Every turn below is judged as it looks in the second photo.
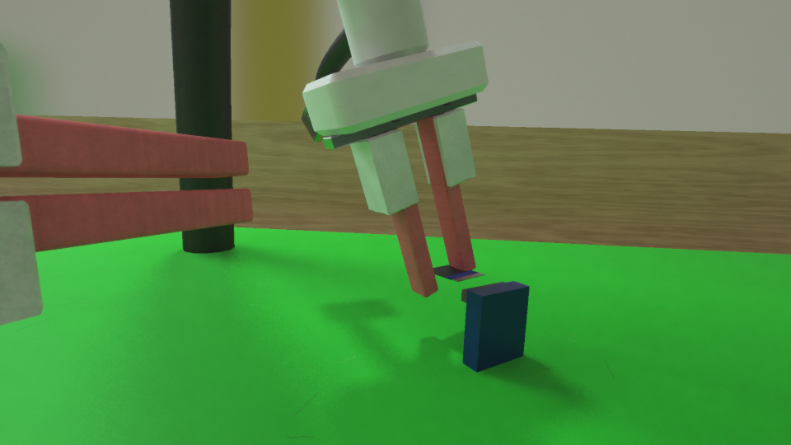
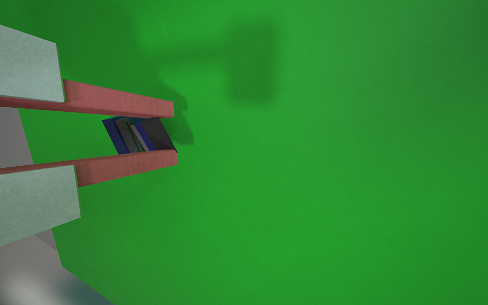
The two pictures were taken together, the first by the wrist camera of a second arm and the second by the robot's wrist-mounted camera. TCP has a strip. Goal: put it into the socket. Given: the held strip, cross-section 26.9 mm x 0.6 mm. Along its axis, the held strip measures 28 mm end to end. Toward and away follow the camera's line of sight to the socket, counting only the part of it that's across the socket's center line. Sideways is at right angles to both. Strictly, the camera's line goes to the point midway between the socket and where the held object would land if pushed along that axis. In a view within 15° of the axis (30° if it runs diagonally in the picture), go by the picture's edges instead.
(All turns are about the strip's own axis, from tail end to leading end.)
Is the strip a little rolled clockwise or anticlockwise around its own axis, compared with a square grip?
anticlockwise
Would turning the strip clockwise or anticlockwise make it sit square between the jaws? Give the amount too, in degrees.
21.1° clockwise
